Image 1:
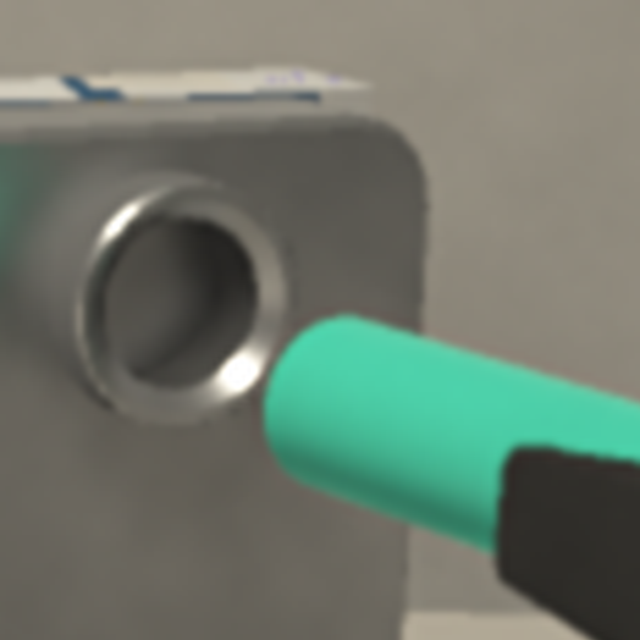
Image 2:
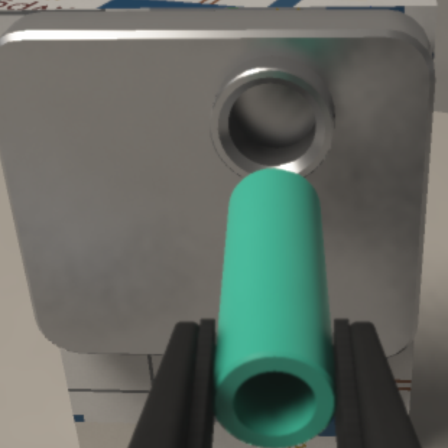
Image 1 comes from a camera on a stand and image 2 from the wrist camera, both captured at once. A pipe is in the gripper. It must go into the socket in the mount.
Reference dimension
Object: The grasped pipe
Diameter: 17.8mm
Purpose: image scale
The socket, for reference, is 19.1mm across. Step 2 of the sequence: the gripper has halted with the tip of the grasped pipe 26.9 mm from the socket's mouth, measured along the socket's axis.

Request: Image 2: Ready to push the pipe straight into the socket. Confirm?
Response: No. Swing the pipe's rear end 4 deg to the left, pivoting on its tip. Shift the pipe 3.5 mm to the left and 4.5 mm toward the viewer. Then guide it straight in.
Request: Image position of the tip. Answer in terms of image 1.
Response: (336, 403)
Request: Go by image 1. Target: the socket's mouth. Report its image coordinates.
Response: (190, 307)
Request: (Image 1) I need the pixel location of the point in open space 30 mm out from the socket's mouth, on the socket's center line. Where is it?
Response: (332, 361)
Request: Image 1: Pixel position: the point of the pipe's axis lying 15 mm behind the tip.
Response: (424, 432)
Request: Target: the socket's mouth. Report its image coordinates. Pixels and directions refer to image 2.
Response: (271, 129)
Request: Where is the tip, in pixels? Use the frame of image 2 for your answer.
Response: (274, 210)
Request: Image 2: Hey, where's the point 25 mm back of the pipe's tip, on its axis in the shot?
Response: (274, 278)
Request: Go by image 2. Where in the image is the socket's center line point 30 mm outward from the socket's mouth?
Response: (258, 193)
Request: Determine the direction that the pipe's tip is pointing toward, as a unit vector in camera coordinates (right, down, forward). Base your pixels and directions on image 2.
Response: [0.00, -0.56, 0.83]
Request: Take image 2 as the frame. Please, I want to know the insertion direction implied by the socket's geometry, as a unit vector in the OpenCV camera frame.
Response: [0.08, -0.57, 0.82]
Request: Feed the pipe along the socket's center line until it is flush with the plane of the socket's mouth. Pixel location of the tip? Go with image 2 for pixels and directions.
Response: (283, 151)
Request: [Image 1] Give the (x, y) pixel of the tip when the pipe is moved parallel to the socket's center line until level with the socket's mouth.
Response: (210, 352)
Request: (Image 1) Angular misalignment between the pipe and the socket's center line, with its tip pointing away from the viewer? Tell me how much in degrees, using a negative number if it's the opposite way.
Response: -4
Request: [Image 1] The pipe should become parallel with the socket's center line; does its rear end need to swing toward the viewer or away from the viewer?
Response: Toward
